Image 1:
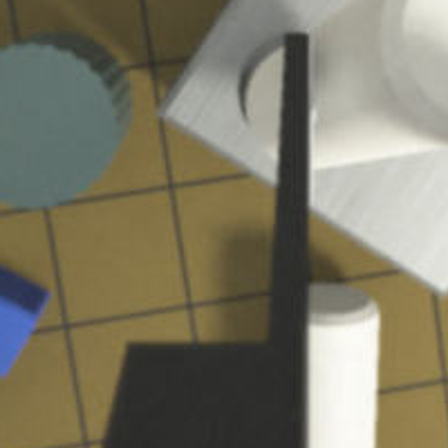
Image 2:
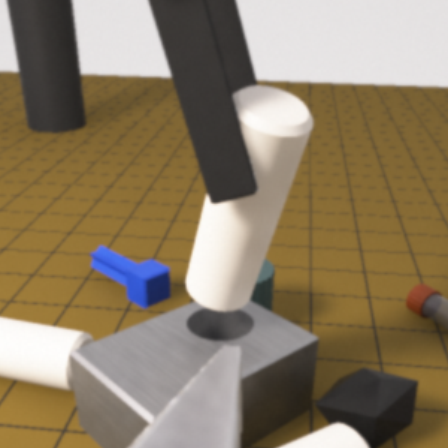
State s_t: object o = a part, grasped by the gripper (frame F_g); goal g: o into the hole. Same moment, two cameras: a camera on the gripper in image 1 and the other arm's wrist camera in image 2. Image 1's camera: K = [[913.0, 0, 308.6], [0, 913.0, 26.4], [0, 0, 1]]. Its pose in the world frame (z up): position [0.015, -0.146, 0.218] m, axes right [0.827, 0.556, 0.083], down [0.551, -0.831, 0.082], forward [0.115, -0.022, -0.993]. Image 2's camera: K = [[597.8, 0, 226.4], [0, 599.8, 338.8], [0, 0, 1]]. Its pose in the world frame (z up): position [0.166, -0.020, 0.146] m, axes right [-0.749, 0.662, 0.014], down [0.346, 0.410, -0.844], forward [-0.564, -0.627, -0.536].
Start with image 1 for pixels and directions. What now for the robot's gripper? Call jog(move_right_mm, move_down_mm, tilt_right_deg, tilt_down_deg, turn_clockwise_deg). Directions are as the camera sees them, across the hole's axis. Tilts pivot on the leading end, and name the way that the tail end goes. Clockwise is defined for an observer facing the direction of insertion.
jog(0.0, -1.0, -13, 16, 0)
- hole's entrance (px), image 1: [298, 91]
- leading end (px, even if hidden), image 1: [303, 107]
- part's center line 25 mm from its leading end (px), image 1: [347, 89]
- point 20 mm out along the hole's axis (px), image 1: [306, 108]
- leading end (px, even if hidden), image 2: [217, 290]
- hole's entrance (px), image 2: [220, 322]
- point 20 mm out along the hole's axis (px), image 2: [220, 273]
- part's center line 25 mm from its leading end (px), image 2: [234, 236]
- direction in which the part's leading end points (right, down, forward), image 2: [-0.22, 0.64, 0.74]
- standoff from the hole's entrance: 13.1 mm
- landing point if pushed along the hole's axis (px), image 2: [217, 322]
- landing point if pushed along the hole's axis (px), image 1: [298, 96]
